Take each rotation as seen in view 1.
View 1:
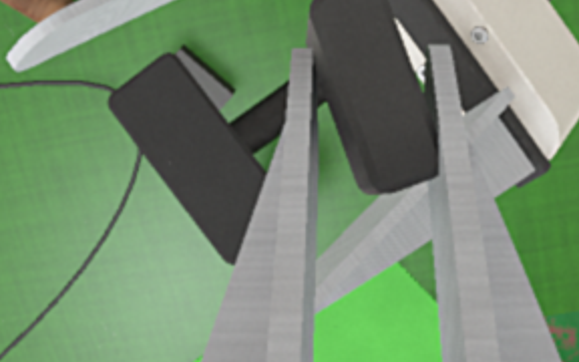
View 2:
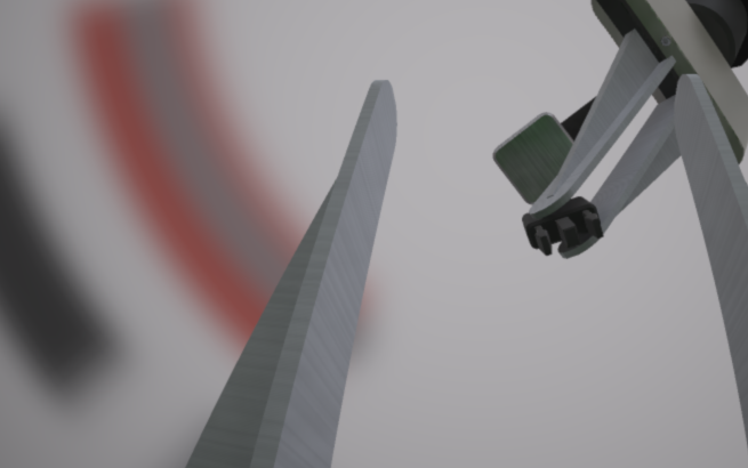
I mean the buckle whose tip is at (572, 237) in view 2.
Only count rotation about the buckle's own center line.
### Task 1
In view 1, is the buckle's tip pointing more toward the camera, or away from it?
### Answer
away
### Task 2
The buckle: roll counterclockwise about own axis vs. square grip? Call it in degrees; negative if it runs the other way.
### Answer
+18.9
